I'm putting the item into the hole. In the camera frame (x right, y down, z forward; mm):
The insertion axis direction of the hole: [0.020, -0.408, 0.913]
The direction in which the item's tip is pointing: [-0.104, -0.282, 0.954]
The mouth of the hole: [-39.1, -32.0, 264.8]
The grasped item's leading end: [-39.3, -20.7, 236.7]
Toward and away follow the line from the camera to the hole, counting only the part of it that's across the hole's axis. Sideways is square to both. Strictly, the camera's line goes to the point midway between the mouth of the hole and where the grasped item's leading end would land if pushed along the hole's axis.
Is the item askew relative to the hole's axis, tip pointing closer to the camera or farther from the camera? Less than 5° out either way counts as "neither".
Farther
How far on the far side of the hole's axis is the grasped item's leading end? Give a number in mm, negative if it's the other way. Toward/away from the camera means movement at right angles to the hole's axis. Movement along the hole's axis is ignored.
-1
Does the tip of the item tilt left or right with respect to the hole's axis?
Left
